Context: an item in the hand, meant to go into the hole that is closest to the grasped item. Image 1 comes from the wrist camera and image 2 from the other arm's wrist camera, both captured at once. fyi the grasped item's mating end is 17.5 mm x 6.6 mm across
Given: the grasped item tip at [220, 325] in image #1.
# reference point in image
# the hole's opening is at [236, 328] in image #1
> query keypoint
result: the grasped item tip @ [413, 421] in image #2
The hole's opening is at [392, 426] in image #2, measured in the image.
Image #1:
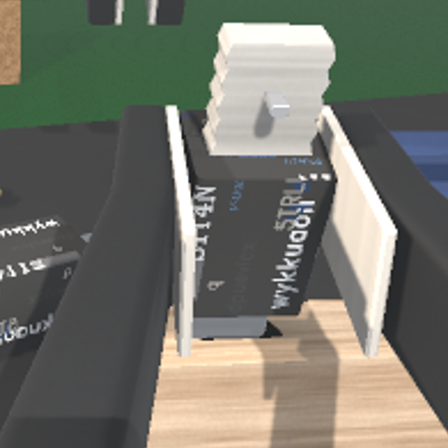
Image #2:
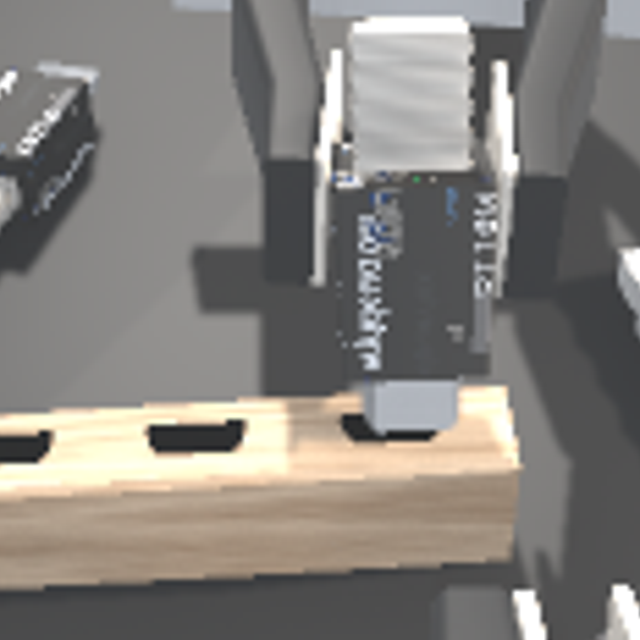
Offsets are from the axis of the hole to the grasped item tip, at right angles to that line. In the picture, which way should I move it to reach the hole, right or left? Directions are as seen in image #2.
left

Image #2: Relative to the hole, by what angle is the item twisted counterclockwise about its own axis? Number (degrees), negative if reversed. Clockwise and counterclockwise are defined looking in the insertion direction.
-1

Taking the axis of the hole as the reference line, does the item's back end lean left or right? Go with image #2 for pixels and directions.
Left

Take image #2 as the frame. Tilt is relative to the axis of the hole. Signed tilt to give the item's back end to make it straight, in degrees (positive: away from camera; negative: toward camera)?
-15°
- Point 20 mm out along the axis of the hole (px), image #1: [244, 243]
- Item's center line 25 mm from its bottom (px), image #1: [237, 237]
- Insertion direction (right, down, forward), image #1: [-0.04, 0.97, 0.25]
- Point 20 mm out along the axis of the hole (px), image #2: [393, 343]
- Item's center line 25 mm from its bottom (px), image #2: [412, 292]
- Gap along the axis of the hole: 1.0 mm
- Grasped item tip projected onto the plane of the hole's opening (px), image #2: [413, 424]
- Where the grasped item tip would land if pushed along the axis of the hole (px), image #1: [219, 329]

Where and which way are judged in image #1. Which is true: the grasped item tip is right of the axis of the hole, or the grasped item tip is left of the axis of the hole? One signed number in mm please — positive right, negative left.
-3.5

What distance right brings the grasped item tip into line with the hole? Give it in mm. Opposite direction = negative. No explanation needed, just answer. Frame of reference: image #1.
3.5
